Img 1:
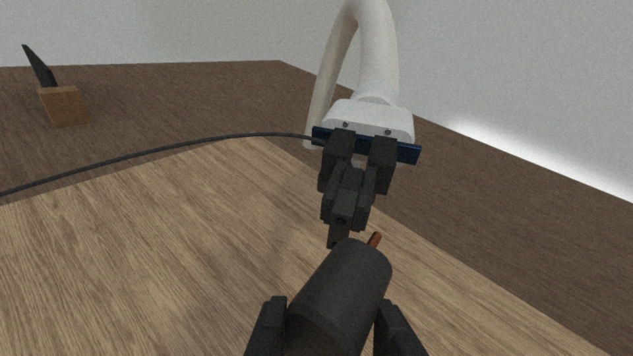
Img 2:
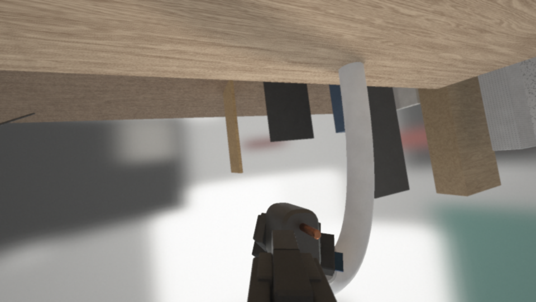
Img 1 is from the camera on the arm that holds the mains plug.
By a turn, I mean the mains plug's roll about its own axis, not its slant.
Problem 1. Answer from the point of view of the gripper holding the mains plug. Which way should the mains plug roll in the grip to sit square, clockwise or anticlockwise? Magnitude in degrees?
6 degrees anticlockwise

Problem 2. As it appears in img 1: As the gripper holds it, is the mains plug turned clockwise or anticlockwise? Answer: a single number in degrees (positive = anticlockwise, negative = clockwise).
-6
